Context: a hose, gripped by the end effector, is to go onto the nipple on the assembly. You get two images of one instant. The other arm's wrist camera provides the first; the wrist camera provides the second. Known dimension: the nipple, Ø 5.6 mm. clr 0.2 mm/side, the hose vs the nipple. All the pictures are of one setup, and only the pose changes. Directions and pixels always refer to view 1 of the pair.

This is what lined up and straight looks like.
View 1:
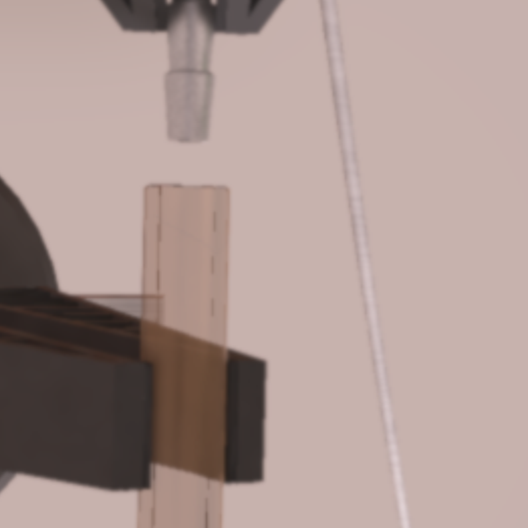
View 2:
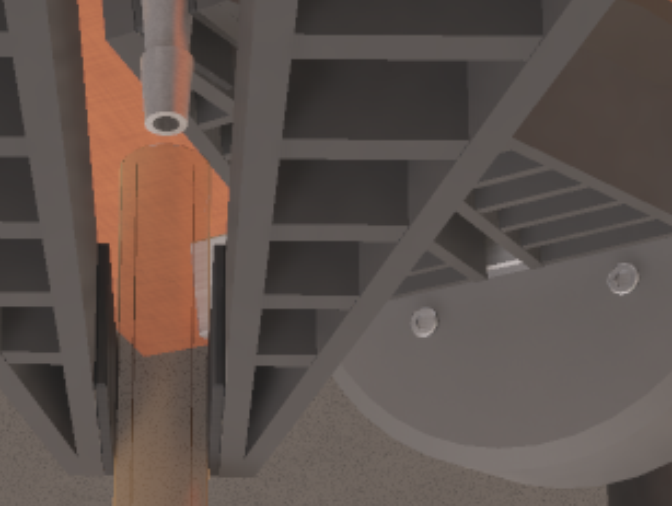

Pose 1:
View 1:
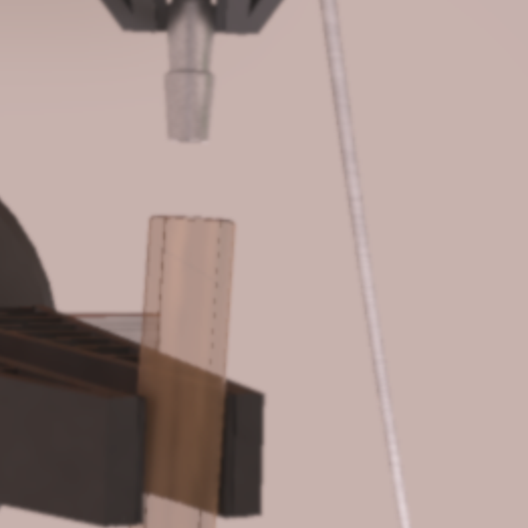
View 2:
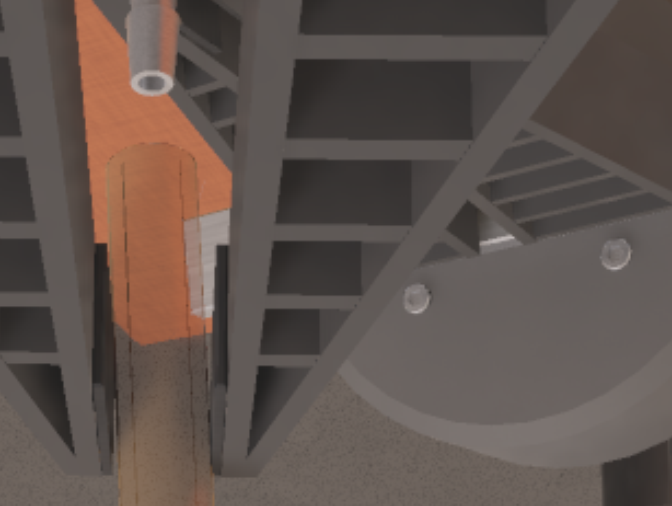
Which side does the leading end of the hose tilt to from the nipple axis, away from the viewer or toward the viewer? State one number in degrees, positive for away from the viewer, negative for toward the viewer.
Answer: 2
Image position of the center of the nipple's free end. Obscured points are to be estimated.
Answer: [188, 141]
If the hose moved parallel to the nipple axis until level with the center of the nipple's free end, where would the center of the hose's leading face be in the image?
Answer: [194, 140]
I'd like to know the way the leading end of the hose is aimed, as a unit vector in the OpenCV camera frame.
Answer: [0.07, -1.00, -0.02]
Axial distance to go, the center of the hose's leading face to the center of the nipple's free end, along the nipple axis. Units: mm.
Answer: 8.3 mm
